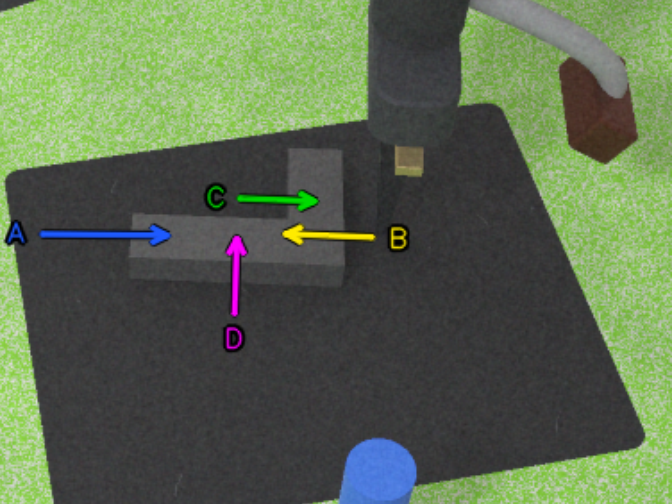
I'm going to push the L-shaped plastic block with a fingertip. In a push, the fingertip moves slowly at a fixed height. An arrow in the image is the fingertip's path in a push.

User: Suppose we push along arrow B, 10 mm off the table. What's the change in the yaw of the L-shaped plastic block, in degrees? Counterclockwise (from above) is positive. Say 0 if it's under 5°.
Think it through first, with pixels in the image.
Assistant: The push goes from [372, 237] to [286, 233].
In the image, it goes mostly left.
The center of mass is at [261, 232].
The push's line passes through the center of mass.
Pushing left, through the center of mass, slides it with almost no turn.
Answer: 0
